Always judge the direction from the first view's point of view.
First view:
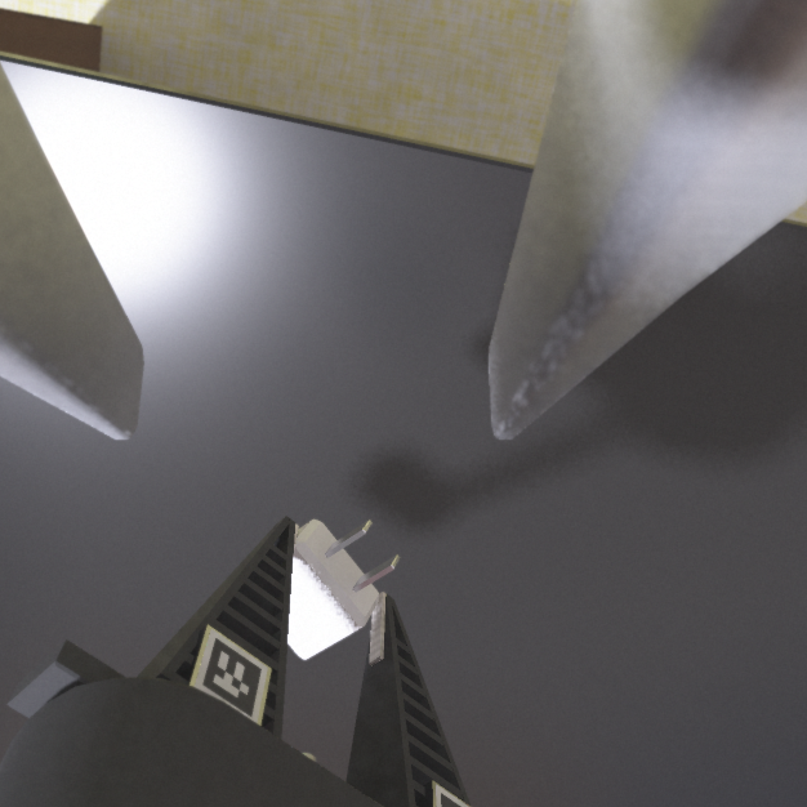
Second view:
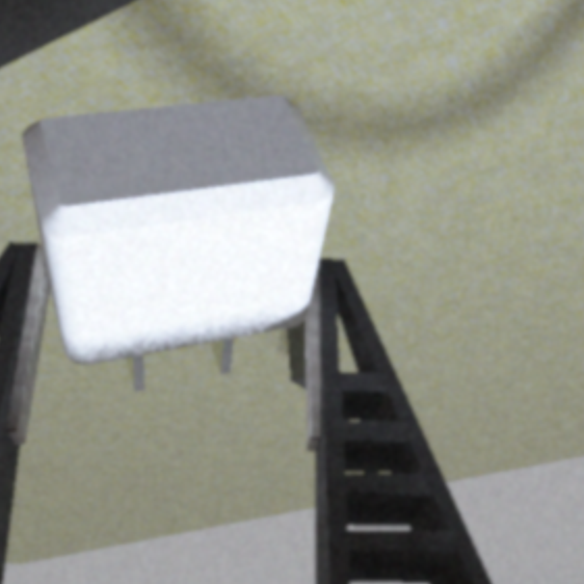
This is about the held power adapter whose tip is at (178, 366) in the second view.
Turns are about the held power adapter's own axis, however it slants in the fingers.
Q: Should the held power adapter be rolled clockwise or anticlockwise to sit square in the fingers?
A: anticlockwise
